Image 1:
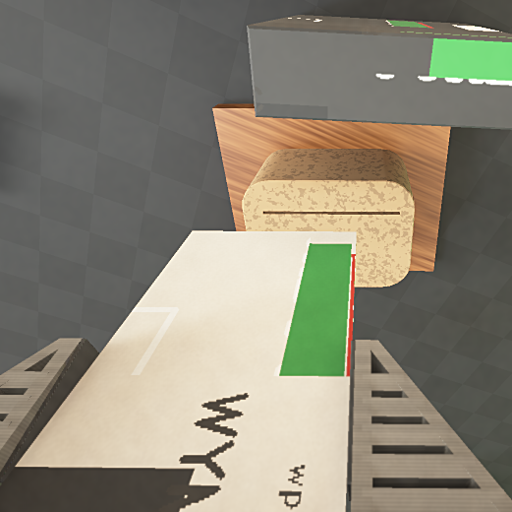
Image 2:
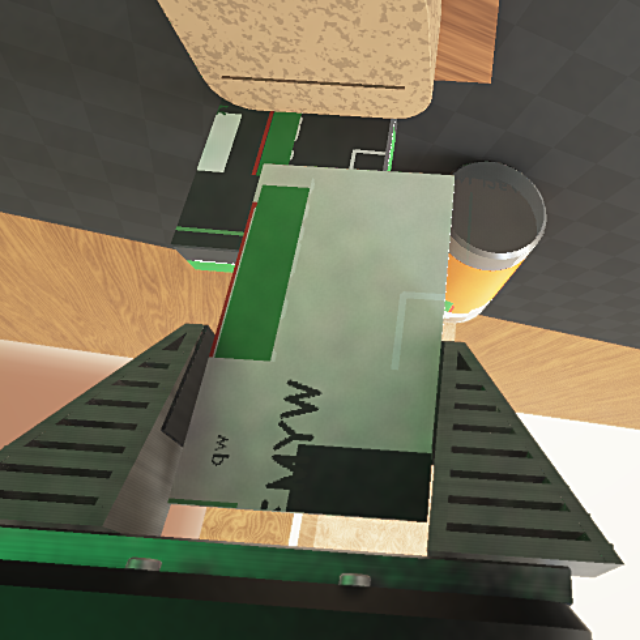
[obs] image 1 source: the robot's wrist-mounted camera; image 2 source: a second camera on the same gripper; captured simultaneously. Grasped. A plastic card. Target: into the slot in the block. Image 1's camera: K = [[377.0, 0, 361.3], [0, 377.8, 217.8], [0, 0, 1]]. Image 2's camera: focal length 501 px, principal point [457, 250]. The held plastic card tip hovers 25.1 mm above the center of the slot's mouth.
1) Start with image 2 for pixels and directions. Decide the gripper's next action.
Shift the plastic card 0.018 m to the left and 0.001 m toward the viewer. Then push it straight in.

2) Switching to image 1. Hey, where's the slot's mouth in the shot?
[331, 213]

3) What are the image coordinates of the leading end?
[274, 232]

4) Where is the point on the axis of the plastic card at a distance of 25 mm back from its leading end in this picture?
[255, 280]

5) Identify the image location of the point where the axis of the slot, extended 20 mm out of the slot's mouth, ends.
[326, 240]

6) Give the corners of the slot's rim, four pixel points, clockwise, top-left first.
[265, 211], [397, 211], [397, 214], [265, 214]

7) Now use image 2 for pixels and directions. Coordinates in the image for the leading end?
[359, 169]

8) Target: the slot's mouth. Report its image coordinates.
[312, 82]

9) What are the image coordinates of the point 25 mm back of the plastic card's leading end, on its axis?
[345, 249]

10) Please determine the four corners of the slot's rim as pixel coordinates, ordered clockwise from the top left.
[223, 75], [401, 86], [401, 89], [224, 78]

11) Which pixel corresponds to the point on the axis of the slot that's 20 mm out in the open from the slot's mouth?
[298, 137]

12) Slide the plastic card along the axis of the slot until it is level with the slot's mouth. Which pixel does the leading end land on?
[371, 101]

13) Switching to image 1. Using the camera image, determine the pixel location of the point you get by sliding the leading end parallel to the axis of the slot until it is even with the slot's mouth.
[288, 197]

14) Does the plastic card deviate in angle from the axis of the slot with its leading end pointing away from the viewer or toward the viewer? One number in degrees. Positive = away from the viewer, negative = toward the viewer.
0
